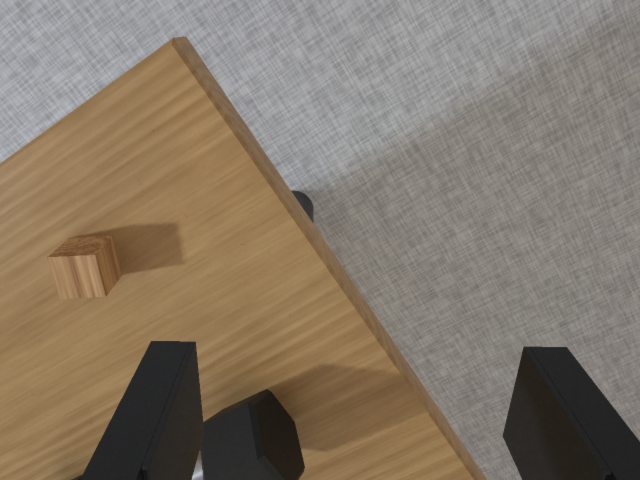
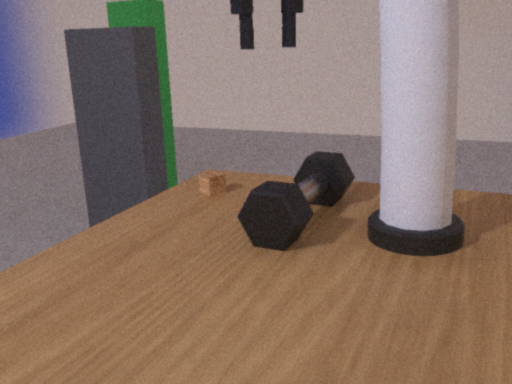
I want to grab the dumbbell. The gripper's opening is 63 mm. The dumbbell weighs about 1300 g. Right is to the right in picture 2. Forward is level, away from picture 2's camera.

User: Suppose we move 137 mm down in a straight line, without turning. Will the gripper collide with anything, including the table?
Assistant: No
